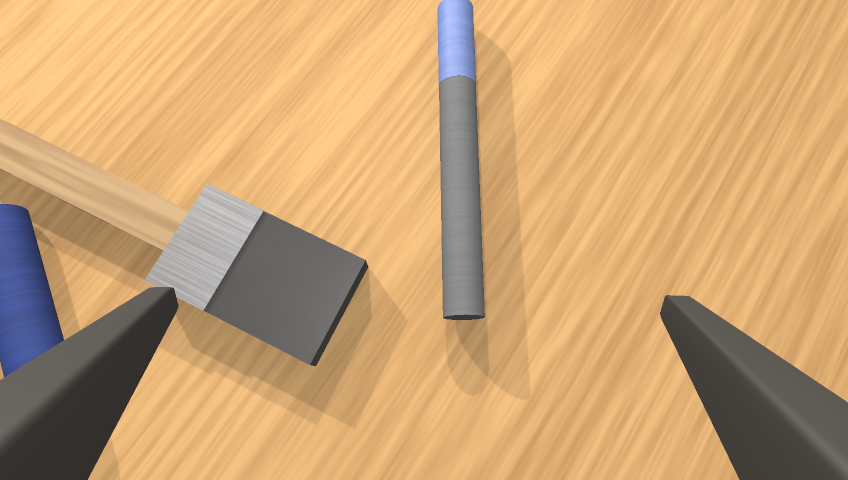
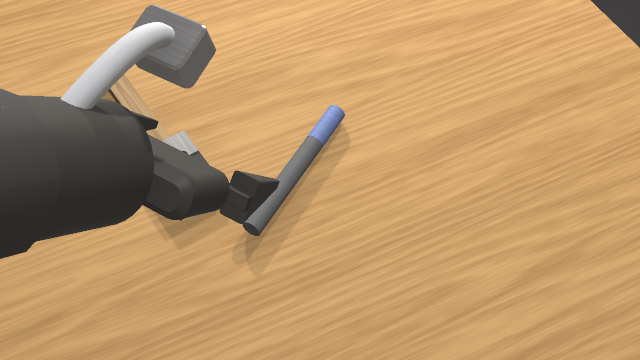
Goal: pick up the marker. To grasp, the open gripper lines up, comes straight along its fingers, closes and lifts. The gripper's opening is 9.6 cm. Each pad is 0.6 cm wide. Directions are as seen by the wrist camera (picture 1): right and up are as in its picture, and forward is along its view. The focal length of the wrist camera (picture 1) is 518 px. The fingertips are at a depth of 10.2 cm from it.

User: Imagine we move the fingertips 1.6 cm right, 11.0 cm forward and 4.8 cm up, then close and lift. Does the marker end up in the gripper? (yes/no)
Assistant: yes

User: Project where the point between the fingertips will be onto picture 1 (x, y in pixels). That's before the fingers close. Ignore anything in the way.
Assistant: (460, 153)
